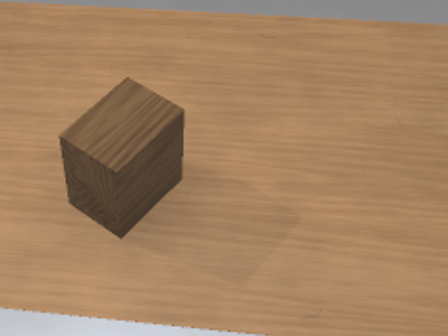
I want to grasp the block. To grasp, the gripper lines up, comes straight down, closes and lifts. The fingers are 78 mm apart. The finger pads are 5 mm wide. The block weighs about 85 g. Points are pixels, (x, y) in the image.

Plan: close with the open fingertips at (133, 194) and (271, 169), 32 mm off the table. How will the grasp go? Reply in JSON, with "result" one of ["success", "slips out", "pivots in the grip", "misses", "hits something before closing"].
{"result": "hits something before closing"}
